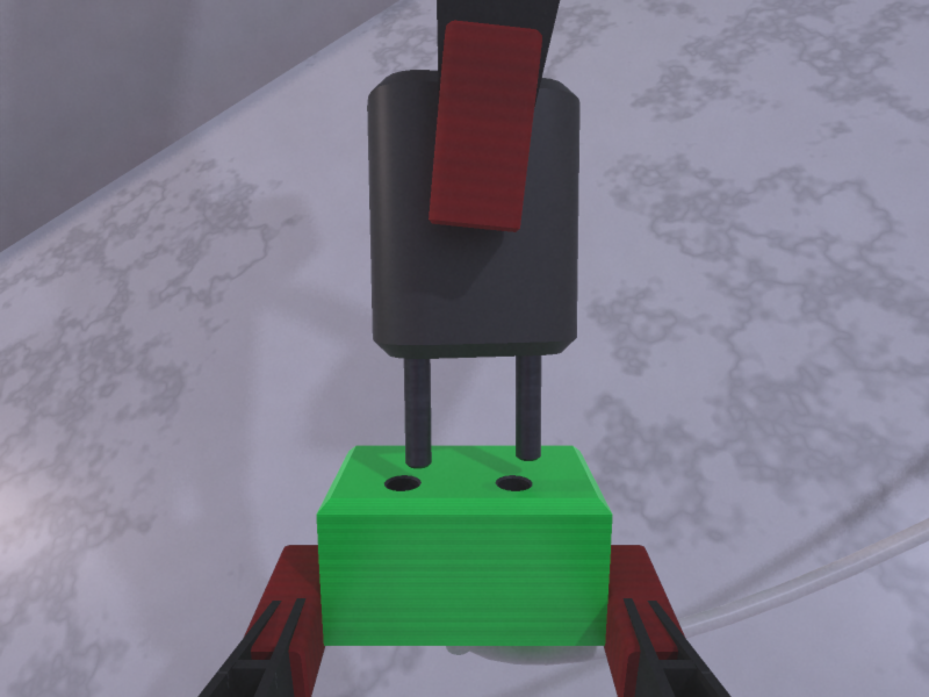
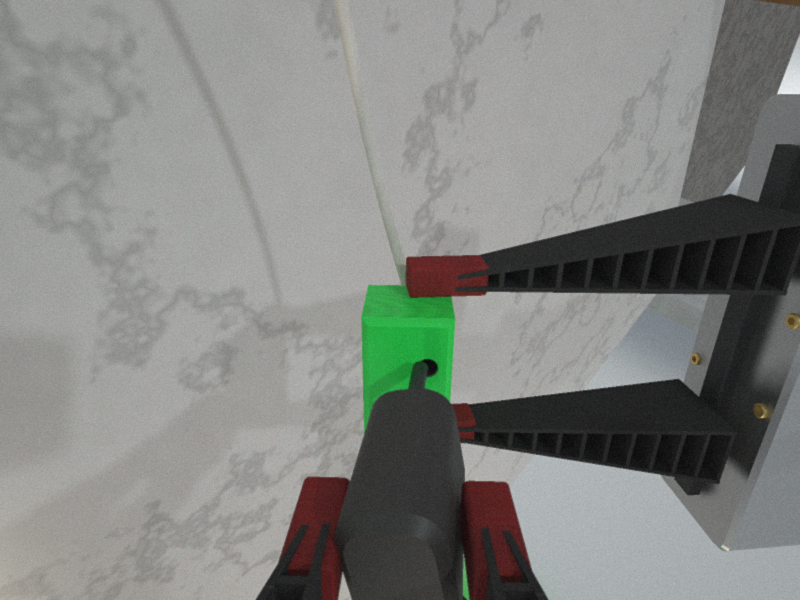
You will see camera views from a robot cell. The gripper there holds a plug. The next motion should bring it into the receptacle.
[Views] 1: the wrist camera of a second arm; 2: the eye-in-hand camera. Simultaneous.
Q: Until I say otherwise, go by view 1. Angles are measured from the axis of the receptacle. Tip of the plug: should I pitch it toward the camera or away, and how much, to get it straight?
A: Away, 6.0°

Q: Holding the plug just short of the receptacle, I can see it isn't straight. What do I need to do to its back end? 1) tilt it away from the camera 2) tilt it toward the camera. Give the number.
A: 2

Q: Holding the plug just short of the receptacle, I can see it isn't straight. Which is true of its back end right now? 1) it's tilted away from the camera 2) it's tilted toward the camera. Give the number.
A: 1

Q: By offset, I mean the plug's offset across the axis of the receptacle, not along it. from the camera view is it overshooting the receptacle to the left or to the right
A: to the right

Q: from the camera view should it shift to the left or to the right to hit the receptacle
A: to the left

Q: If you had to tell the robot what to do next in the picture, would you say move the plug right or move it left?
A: I'd say move it left.
